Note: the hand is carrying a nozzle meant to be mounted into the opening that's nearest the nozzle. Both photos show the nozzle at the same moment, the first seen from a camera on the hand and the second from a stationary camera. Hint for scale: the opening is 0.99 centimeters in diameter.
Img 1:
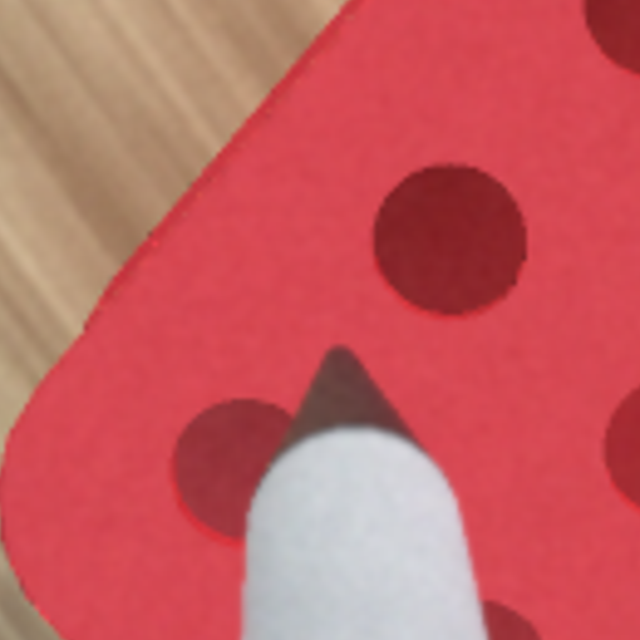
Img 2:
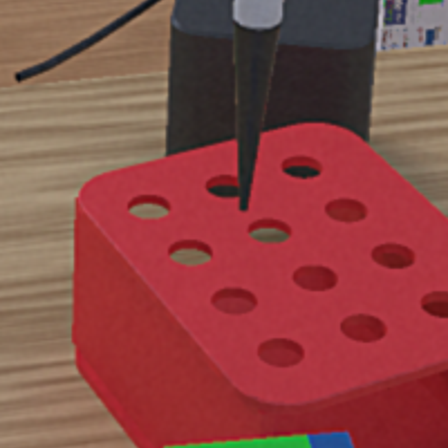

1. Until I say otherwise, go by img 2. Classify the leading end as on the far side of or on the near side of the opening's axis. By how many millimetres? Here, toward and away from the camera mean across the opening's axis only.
6.2 mm to the near side

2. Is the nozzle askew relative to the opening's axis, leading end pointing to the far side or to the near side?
Near side

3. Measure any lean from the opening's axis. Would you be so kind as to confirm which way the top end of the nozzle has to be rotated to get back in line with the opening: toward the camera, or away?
Toward
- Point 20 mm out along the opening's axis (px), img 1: (442, 294)
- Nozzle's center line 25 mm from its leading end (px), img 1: (347, 452)
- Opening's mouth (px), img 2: (234, 300)

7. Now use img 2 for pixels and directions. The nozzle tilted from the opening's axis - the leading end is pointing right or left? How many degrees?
1° left
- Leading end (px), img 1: (339, 362)
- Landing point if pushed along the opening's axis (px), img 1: (360, 285)
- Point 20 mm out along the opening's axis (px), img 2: (238, 220)
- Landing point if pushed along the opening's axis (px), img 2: (237, 318)
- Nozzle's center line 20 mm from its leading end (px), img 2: (249, 122)
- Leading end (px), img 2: (243, 209)
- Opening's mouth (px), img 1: (449, 243)
